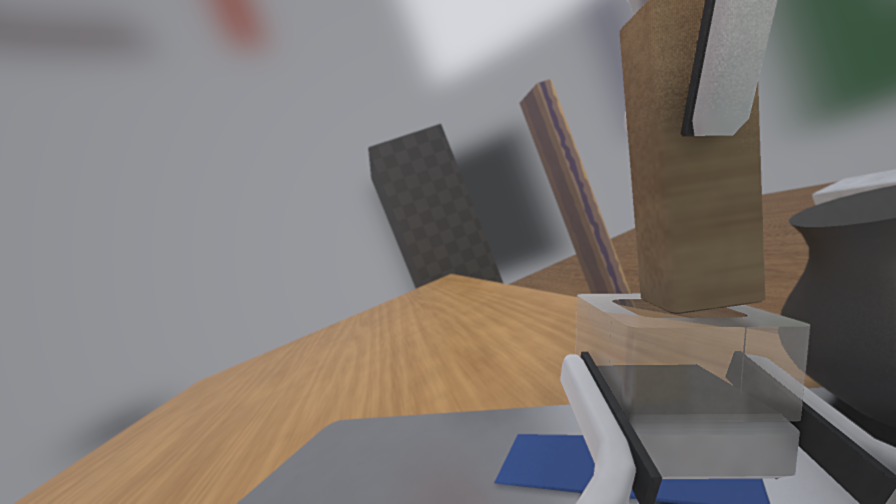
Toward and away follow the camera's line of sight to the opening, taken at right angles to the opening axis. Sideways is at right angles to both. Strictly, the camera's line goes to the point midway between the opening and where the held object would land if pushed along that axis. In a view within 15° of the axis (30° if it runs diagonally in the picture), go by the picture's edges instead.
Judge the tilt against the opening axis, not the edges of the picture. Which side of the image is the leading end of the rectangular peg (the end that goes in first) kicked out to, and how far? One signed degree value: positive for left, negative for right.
-5.6°
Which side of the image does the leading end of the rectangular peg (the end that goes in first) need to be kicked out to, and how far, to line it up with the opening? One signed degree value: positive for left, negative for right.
5.6°
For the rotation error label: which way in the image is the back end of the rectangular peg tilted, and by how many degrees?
Left, 5.6°
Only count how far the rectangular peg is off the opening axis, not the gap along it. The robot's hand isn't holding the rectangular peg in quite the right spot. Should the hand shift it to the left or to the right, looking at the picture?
It should shift it to the left.
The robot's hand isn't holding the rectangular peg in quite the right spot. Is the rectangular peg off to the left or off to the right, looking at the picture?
It's off to the right.
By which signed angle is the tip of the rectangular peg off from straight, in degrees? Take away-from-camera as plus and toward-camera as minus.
+5.8°
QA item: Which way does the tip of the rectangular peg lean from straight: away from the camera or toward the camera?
The tip leans 5.8° away from the camera.
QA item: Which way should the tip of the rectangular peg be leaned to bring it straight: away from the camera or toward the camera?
The tip should be leaned 5.8° toward the camera.
